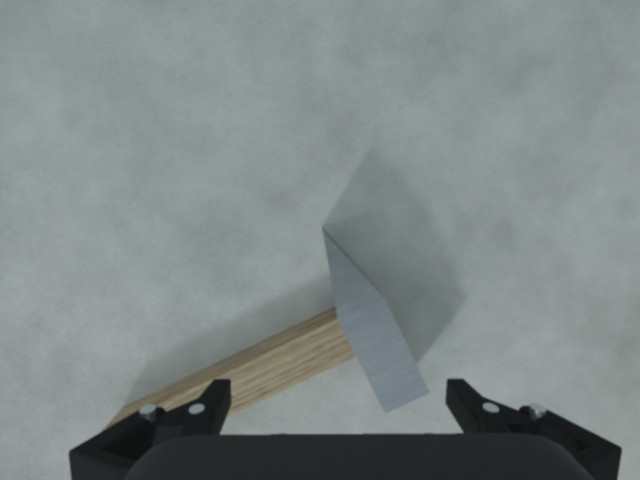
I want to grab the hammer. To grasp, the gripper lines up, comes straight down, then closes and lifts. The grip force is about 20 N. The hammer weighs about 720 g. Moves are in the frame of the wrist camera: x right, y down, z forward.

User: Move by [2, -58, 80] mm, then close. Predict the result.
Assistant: It swings in the fingers, since they grip too far from its center of mass.

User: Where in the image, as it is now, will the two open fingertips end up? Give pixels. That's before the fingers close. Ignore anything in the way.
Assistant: [269, 239] and [401, 240]
